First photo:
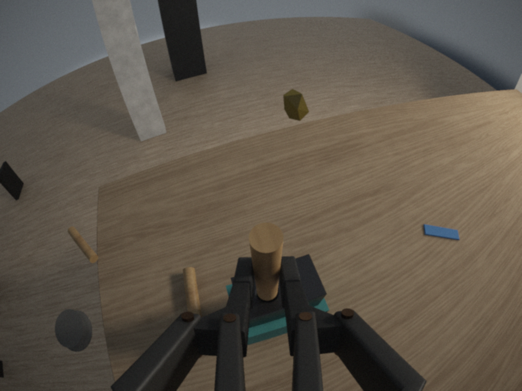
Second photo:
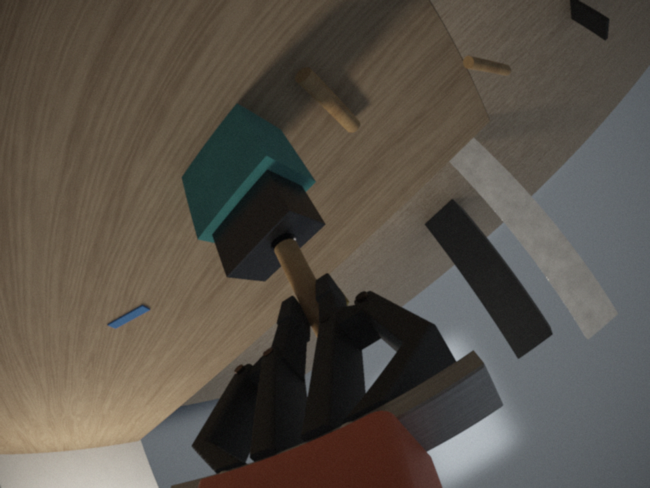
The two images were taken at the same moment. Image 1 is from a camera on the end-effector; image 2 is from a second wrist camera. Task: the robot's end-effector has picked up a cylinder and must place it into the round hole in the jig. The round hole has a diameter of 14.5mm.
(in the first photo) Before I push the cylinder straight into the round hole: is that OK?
Yes. It's lined up and straight, so slide it straight in.
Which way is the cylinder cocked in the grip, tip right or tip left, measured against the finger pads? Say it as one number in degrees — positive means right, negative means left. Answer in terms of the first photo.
0
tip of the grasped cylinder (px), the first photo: [267, 290]
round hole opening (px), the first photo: [267, 292]
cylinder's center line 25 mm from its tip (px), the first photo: [266, 278]
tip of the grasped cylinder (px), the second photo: [285, 246]
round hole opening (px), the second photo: [283, 242]
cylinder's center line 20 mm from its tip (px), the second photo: [299, 274]
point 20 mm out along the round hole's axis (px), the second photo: [297, 270]
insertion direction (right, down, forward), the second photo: [-0.45, -0.76, 0.47]
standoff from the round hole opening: 3.4 mm
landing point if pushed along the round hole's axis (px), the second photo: [283, 242]
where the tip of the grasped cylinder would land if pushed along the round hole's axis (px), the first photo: [267, 292]
